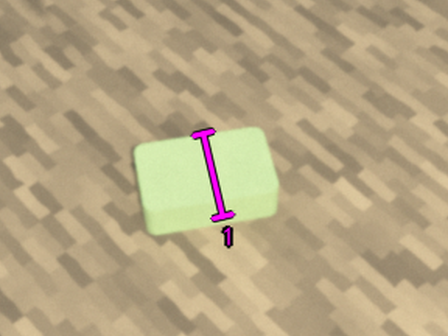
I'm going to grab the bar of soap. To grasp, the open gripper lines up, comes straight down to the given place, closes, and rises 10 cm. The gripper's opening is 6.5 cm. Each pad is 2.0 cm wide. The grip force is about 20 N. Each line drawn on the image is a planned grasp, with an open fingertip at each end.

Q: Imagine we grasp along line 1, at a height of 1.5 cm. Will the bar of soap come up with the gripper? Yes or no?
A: Yes
